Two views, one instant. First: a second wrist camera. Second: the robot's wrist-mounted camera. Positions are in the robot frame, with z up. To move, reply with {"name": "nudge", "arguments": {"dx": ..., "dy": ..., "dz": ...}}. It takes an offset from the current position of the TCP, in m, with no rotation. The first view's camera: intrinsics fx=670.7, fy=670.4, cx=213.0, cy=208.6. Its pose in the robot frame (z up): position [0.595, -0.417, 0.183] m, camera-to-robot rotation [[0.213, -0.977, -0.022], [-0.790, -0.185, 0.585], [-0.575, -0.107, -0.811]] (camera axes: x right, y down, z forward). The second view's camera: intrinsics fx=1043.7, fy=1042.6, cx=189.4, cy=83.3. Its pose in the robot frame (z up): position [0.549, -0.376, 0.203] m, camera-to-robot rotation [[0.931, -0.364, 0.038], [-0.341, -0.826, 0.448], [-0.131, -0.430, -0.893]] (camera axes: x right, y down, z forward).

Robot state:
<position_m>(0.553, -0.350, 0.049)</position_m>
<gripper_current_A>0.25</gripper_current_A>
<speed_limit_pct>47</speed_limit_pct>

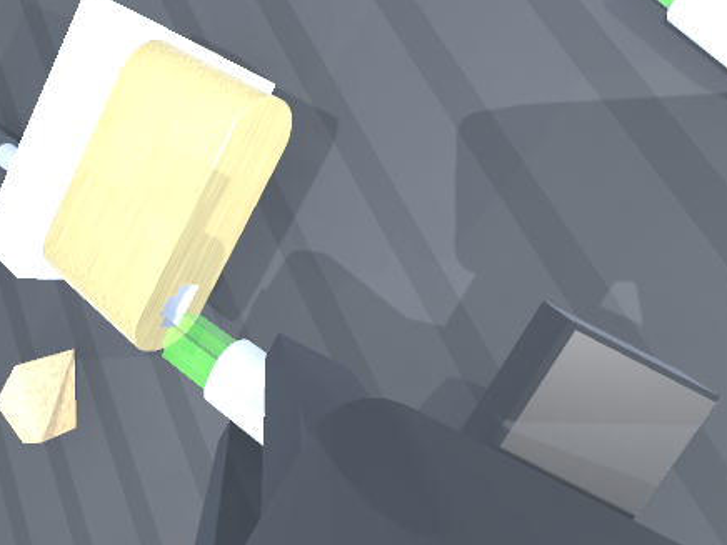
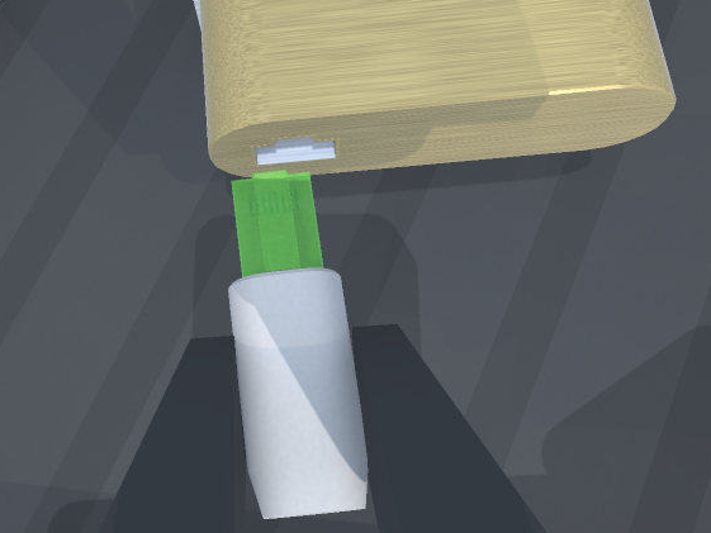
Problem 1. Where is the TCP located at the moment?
(0.553, -0.350, 0.049)

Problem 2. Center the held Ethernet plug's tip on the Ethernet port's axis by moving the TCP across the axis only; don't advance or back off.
{"name": "nudge", "arguments": {"dx": 0.004, "dy": -0.001, "dz": -0.003}}
